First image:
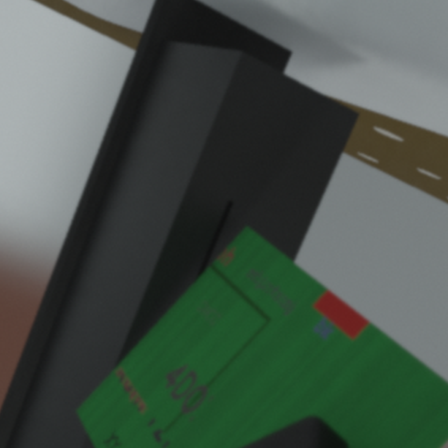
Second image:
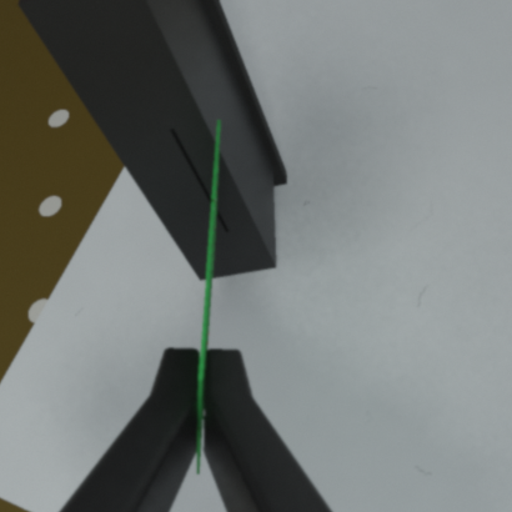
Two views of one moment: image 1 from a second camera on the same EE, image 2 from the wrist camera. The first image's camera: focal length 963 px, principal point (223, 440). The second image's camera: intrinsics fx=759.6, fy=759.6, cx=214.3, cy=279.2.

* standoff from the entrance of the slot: 2.2 mm
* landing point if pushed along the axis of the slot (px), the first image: (158, 317)
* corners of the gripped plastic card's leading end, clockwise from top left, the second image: (217, 122), (220, 122), (215, 235), (212, 235)
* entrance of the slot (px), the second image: (202, 185)
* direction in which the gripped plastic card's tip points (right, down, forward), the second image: [0.05, -0.80, 0.60]
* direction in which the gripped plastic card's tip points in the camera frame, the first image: [-0.35, -0.47, 0.81]
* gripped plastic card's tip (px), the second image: (216, 184)
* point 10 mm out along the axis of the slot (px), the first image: (198, 332)
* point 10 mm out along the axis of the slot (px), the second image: (201, 209)
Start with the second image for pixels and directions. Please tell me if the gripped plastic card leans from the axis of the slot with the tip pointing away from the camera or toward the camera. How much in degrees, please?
away, 4°
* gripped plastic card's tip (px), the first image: (161, 320)
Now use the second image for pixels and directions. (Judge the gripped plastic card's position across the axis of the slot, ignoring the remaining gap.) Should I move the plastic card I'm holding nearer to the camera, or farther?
I should move it farther.
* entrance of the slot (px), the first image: (182, 318)
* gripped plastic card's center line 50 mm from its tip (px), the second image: (207, 313)
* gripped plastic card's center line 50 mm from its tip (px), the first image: (249, 427)
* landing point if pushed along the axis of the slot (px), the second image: (216, 178)
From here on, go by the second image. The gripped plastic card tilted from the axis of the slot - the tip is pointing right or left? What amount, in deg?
right, 2°
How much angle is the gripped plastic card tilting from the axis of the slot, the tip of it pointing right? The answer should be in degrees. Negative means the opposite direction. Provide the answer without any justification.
2
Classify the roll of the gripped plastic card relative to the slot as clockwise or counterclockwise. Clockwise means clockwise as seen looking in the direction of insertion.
clockwise
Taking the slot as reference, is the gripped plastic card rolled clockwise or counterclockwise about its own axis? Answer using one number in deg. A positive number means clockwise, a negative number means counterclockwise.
20
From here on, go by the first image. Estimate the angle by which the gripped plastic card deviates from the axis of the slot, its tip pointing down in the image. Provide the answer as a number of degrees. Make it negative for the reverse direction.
-5
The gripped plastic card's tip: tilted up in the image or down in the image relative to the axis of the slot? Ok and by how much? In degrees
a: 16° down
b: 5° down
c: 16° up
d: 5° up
d
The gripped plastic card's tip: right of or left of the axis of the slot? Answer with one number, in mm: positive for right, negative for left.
-5.6
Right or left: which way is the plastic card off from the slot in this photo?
It's off to the left.
